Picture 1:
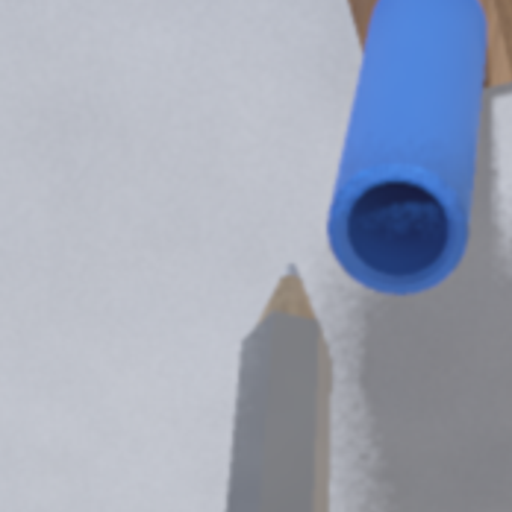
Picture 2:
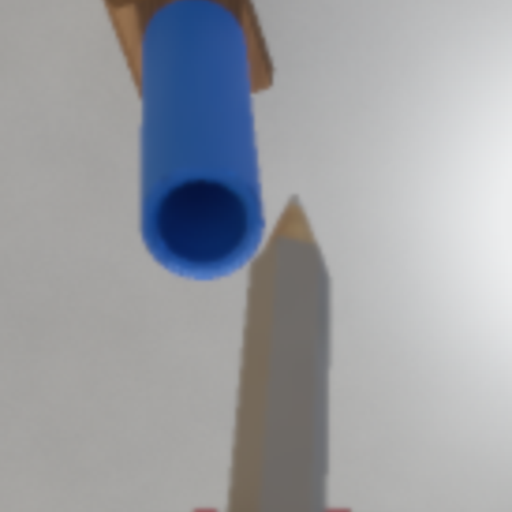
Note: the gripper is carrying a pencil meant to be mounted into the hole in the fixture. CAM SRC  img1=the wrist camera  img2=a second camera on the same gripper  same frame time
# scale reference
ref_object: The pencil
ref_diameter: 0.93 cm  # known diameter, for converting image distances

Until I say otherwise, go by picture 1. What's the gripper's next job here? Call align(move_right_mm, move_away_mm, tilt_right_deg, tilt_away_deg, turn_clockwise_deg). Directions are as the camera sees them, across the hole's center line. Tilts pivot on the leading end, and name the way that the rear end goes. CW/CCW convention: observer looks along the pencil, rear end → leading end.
align(10.3, -5.8, -5, 2, 0)

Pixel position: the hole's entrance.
(397, 232)

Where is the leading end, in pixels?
(291, 266)

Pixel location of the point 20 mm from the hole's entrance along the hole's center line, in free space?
(383, 321)

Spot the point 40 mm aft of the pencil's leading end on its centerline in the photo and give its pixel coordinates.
(281, 459)

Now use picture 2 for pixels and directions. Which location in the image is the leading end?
(294, 197)

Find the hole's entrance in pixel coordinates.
(202, 224)

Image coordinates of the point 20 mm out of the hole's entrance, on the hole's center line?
(205, 302)

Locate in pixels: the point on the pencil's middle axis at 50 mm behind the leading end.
(282, 421)

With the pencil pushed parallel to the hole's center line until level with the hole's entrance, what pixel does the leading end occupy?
(294, 192)

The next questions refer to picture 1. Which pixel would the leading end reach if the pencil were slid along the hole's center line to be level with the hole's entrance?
(293, 260)
